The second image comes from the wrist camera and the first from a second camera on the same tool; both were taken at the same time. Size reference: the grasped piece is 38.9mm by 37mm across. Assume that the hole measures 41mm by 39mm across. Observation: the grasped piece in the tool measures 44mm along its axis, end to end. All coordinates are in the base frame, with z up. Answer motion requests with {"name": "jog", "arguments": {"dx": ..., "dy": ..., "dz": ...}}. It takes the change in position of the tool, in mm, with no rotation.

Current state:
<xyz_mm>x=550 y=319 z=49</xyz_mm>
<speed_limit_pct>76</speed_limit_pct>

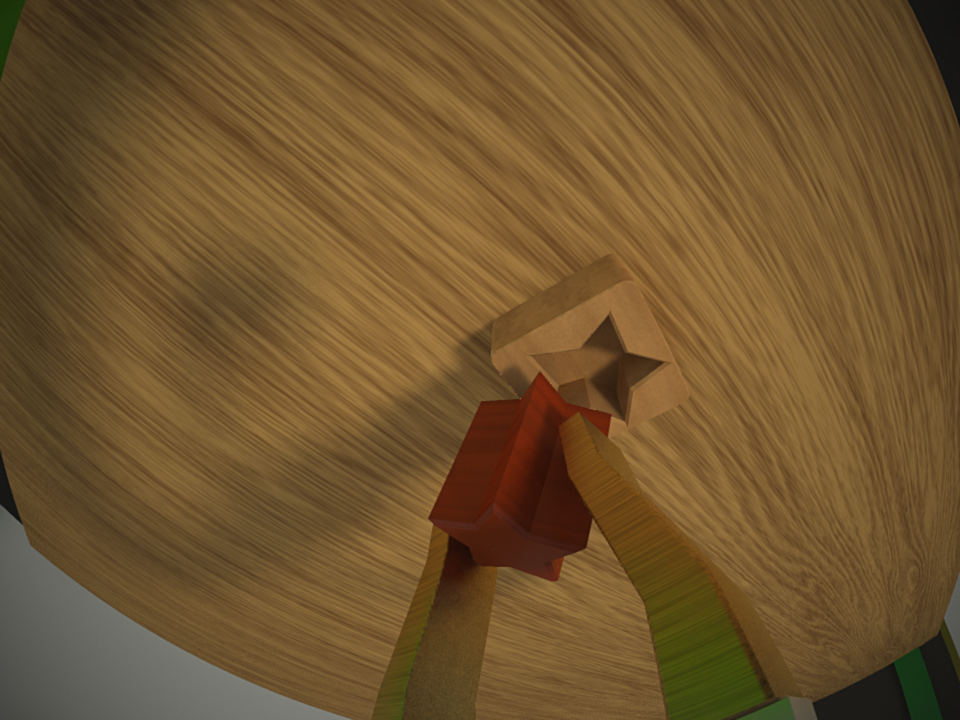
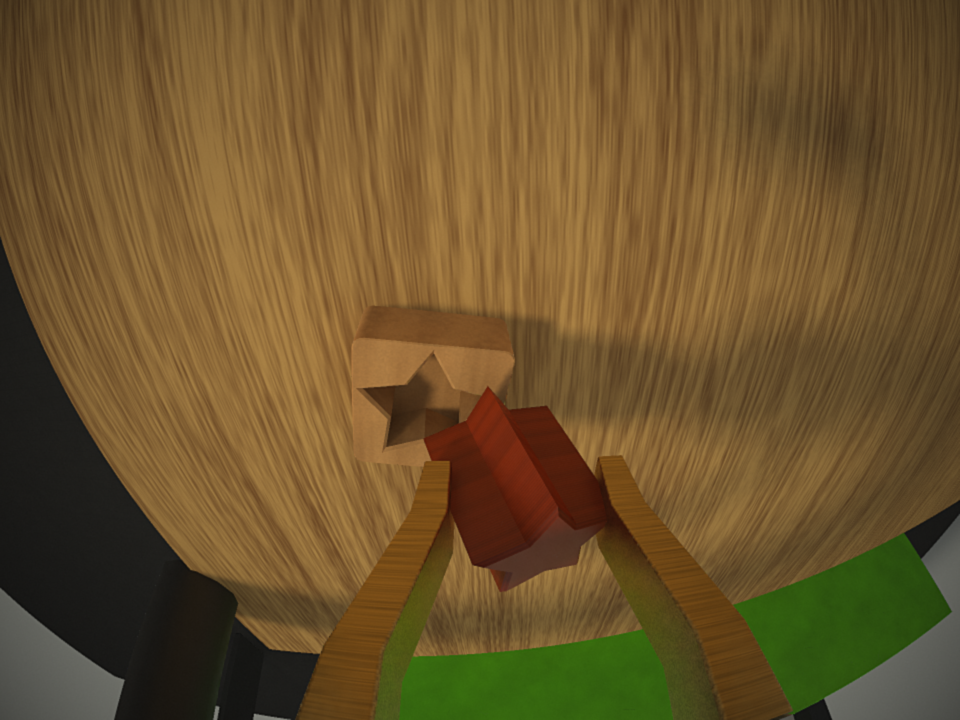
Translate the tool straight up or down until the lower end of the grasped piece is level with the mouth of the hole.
{"name": "jog", "arguments": {"dx": 0, "dy": 0, "dz": -7}}
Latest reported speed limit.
76%
